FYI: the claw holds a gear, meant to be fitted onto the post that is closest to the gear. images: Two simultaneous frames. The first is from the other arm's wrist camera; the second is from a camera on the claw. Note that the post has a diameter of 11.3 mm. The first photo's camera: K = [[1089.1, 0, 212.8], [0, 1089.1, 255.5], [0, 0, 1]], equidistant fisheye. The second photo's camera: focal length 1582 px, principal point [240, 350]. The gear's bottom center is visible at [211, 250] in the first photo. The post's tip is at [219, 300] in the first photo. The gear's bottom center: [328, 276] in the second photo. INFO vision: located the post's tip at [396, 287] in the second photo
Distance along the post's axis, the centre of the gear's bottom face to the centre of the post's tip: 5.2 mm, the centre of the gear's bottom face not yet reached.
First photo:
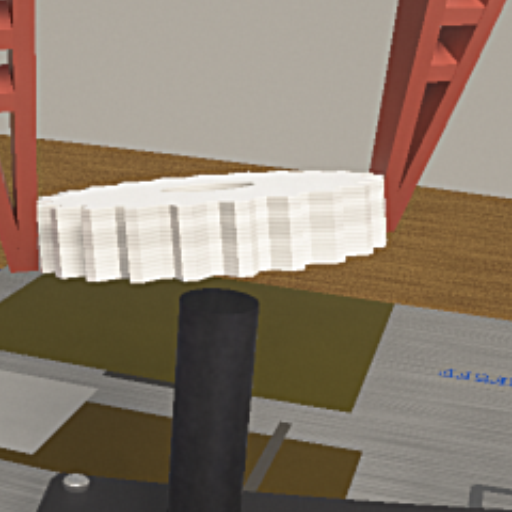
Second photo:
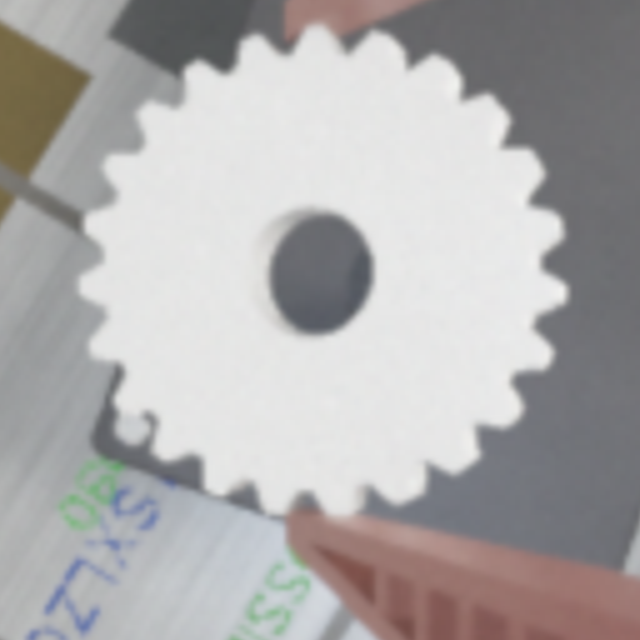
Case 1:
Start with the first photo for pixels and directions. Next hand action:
Swing the gear's rear end 8 deg to the right and 8 deg toward the viewer, pivoting on its bottom. Shift the gear 1.6 mm to the right and 7.4 mm toward the viewer. Then guide it straight on.
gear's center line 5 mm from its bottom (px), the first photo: [209, 216]
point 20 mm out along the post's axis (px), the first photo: [229, 162]
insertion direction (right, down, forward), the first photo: [-0.07, 0.96, 0.28]
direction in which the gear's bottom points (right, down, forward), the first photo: [0.07, 0.99, 0.14]
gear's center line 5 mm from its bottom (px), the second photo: [318, 274]
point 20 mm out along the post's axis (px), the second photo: [399, 260]
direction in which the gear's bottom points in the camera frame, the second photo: [0.26, 0.00, 0.97]
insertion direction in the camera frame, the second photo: [0.09, 0.10, 0.99]
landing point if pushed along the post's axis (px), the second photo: [329, 282]
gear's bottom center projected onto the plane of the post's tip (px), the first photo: [209, 284]
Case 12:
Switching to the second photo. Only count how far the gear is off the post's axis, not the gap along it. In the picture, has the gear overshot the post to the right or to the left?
It has overshot to the left.
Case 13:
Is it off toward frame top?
Yes
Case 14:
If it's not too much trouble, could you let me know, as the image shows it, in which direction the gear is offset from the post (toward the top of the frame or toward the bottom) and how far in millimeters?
Toward the top of the frame, 0.6 mm
